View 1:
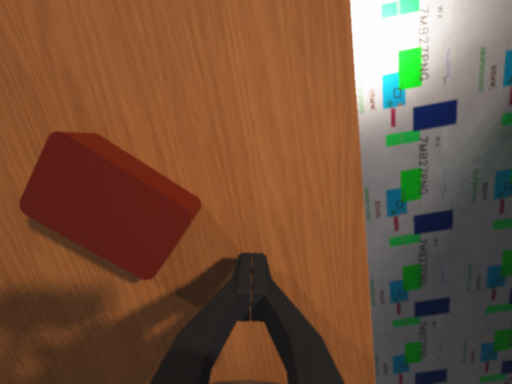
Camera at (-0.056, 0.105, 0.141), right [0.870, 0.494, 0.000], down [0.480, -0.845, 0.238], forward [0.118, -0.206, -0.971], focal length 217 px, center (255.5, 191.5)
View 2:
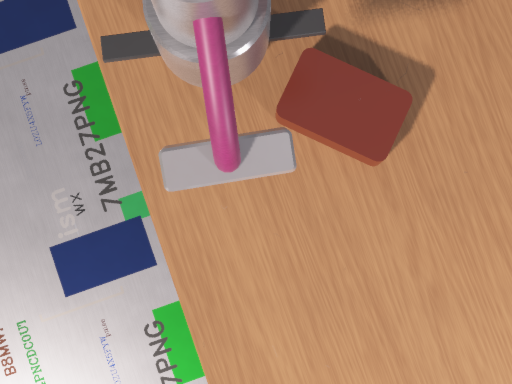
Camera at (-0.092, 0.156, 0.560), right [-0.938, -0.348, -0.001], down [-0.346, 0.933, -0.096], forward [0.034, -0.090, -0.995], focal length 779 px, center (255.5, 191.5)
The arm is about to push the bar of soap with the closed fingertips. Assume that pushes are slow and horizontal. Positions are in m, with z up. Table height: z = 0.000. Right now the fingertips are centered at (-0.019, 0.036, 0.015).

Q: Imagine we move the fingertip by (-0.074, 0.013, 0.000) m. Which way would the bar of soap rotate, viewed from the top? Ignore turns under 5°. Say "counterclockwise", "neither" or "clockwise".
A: counterclockwise

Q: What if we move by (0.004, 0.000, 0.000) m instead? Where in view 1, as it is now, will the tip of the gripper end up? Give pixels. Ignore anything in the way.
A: (257, 266)

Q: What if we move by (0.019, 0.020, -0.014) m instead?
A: (289, 242)
